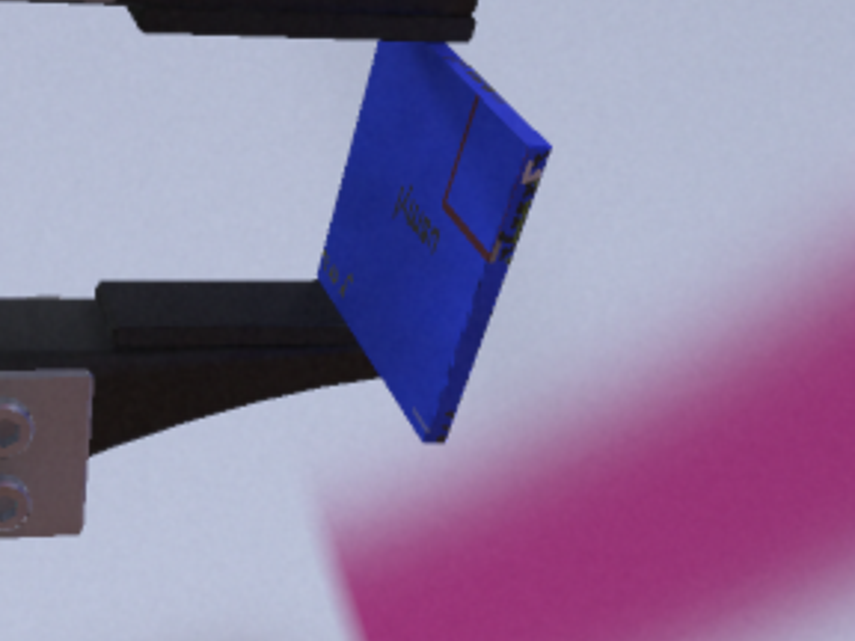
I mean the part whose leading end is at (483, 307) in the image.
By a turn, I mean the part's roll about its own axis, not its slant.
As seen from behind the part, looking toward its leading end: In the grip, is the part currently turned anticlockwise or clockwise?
Anticlockwise

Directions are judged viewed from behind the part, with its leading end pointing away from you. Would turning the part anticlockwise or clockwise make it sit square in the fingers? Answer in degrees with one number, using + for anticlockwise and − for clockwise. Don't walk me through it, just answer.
-5

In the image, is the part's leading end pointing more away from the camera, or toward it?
Toward

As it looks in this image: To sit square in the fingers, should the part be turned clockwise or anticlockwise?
Anticlockwise
